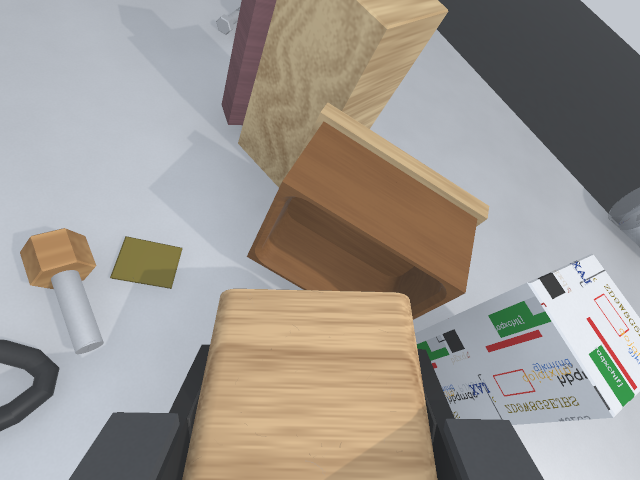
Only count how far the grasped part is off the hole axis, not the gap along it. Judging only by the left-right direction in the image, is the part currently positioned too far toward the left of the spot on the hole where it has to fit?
Yes
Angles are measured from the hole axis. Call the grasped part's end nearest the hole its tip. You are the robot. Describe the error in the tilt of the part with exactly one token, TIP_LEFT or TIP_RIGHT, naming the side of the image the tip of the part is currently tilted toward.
TIP_LEFT
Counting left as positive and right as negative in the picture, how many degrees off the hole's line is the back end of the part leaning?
-21°
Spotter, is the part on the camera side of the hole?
No
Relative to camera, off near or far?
Far
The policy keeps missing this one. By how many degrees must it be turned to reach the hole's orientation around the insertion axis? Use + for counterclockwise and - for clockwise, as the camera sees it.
-22°
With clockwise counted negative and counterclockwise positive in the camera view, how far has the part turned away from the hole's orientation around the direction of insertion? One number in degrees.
+22°
